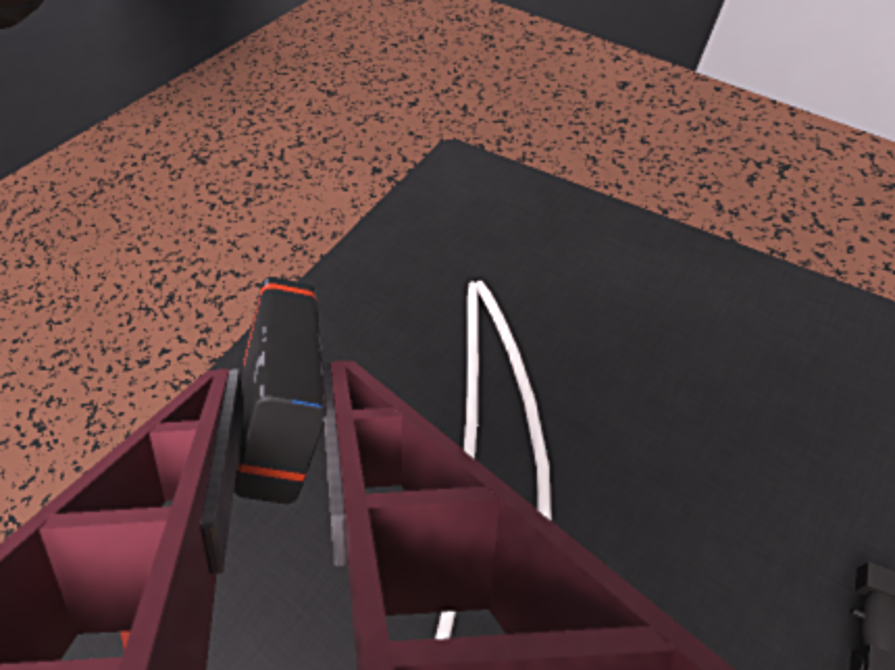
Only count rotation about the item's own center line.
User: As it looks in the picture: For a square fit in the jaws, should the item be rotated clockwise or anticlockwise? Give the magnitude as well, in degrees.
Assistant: anticlockwise, 18 degrees
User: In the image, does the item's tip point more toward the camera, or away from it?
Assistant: away
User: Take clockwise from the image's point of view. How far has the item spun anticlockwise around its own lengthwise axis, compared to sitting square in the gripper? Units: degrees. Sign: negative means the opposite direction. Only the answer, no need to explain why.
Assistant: -18
